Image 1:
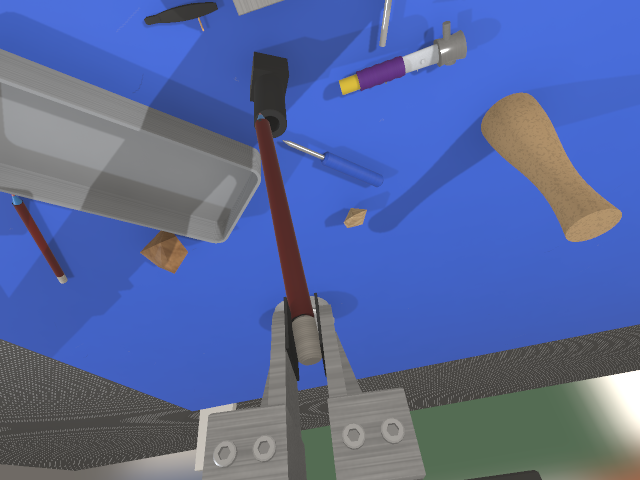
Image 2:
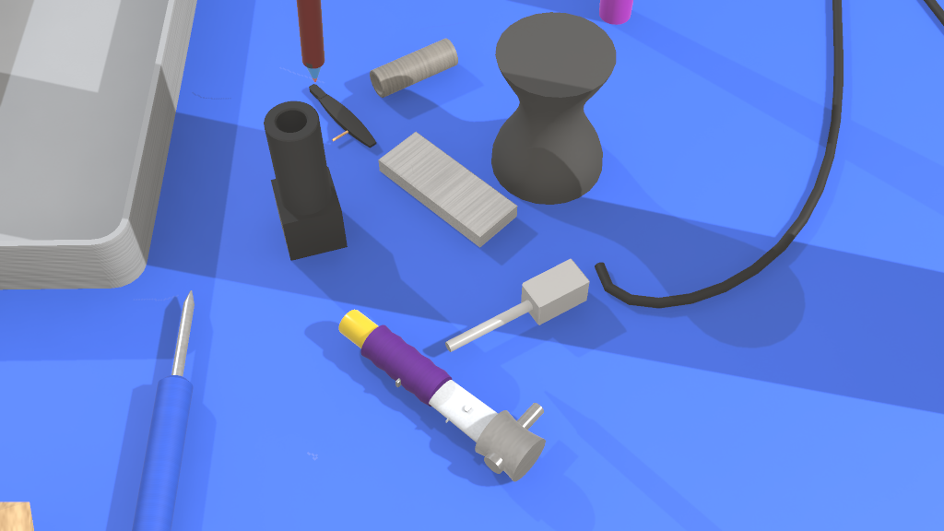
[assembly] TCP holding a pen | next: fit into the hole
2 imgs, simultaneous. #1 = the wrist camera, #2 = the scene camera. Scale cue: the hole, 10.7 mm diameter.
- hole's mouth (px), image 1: [270, 124]
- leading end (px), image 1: [259, 113]
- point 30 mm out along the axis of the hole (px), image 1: [271, 157]
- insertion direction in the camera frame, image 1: [-0.11, -0.78, 0.62]
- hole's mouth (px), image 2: [291, 120]
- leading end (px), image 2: [315, 81]
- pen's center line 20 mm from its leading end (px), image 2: [312, 42]
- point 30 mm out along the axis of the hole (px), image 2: [279, 56]
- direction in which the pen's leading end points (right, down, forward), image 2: [-0.07, 0.51, 0.86]
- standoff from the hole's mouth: 8.3 mm
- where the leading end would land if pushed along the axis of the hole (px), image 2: [317, 98]
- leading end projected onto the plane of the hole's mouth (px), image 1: [259, 105]

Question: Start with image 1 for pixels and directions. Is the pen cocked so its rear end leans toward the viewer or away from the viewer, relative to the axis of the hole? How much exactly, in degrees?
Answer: 1 deg toward

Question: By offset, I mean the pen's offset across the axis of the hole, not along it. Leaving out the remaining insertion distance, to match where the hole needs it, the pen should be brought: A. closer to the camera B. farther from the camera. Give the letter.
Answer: B

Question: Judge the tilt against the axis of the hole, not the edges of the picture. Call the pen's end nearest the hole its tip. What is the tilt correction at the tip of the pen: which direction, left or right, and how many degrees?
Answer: Right, 6°
